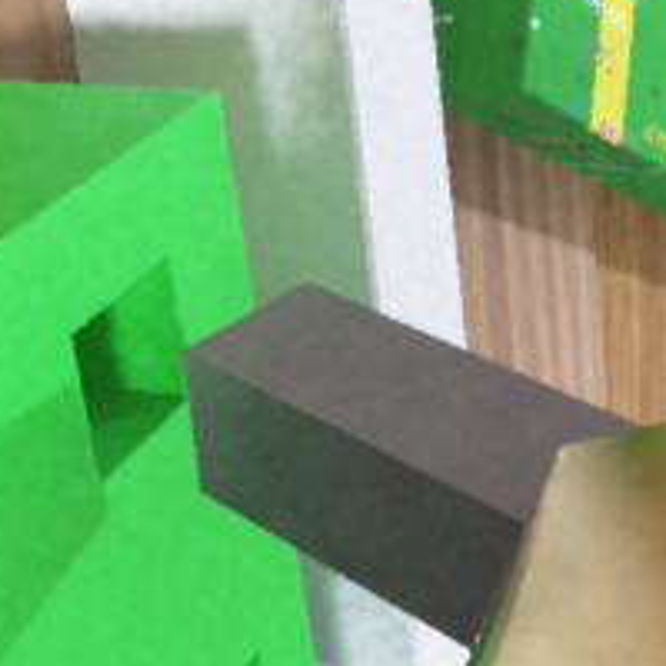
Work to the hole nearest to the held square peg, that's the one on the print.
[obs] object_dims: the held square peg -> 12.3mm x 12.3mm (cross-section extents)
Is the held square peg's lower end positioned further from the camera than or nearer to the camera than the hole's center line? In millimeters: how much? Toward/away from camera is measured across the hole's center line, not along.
Further, 0.9 mm

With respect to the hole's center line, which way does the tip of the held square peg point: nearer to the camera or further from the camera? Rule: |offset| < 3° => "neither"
Further

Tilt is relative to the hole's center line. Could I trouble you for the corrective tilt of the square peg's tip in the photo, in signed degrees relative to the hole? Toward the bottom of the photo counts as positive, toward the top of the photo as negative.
+14°

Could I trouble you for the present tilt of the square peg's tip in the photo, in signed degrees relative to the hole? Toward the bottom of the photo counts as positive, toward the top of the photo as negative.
-14°
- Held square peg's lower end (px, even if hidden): [249, 381]
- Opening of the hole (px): [136, 367]
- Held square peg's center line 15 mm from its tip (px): [386, 451]
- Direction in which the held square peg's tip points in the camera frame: [-0.76, -0.16, 0.63]
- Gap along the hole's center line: 9.9 mm
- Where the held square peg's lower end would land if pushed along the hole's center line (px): [142, 369]
